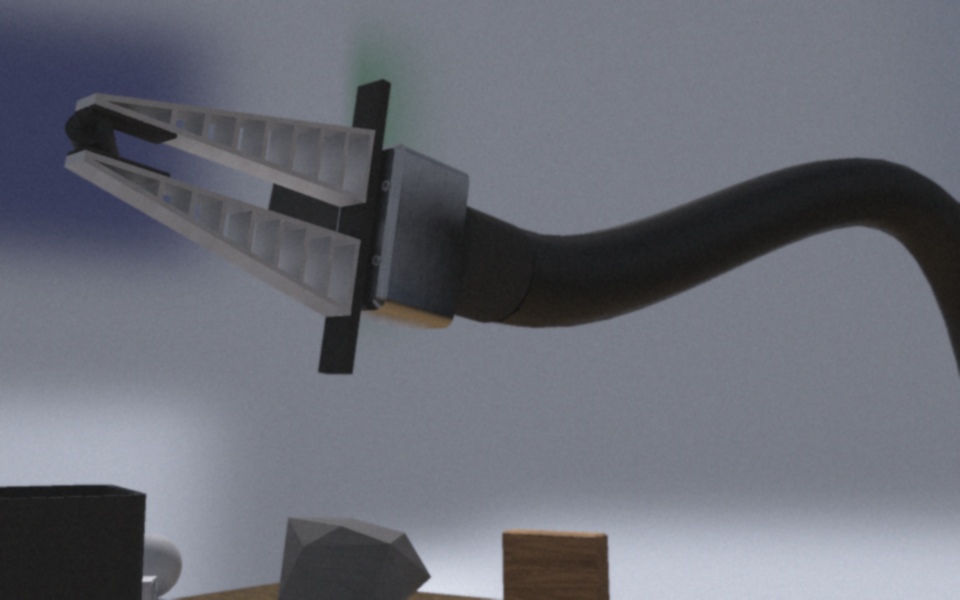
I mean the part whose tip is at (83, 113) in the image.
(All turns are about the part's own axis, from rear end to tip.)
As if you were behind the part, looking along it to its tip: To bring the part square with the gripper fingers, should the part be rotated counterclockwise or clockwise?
Counterclockwise
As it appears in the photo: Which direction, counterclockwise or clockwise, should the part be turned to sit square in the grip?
Clockwise
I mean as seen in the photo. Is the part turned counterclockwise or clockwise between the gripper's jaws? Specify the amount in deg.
Counterclockwise, 16°
